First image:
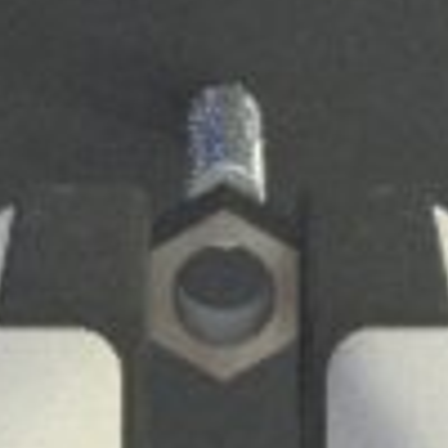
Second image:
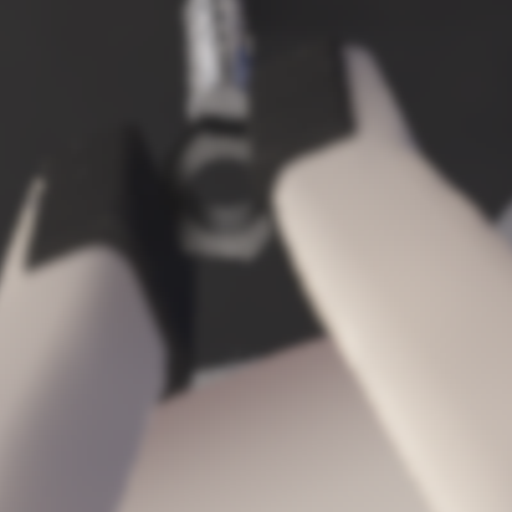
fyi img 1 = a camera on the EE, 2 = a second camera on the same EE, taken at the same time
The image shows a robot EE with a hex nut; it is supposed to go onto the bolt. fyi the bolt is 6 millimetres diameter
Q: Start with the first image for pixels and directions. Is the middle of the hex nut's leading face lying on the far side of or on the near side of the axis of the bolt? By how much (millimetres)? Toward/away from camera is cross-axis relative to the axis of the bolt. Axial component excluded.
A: far side, 0.4 mm
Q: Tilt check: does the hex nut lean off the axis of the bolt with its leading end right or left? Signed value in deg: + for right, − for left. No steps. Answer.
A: 0
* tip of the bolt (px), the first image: (224, 206)
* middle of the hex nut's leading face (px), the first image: (223, 260)
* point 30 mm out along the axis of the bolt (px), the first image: (224, 373)
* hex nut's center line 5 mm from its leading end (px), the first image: (224, 294)
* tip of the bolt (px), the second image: (222, 114)
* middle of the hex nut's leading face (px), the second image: (225, 169)
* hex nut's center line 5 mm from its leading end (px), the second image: (225, 196)
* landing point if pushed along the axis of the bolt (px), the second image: (221, 110)
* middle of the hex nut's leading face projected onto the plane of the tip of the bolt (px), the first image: (223, 212)
